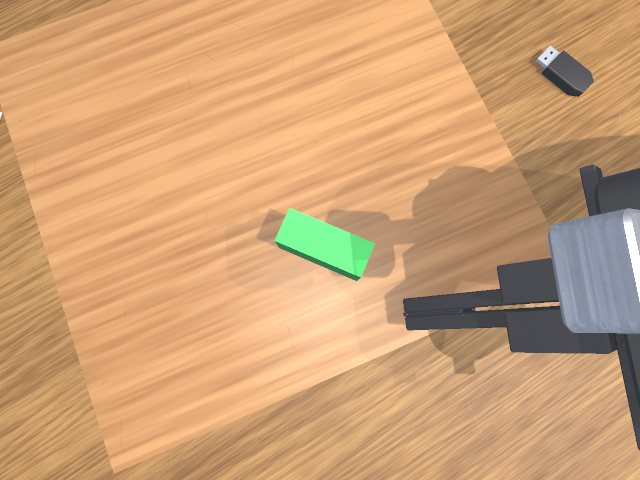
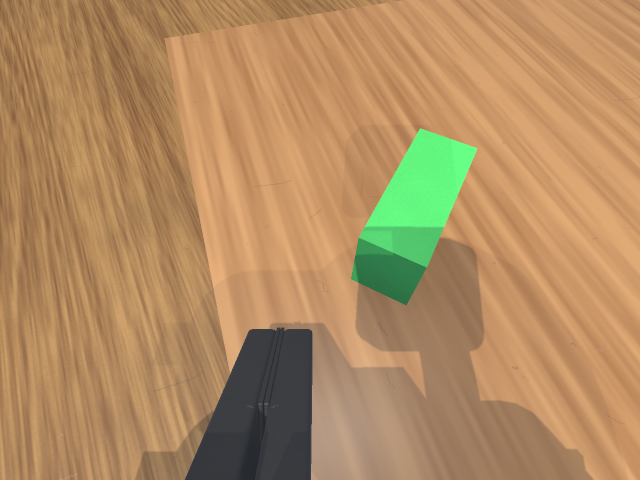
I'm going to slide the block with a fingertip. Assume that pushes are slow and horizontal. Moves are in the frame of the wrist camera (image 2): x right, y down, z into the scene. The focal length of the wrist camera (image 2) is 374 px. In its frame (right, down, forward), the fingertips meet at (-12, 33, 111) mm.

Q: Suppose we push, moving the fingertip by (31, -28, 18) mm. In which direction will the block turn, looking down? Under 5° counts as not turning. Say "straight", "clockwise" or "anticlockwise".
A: straight
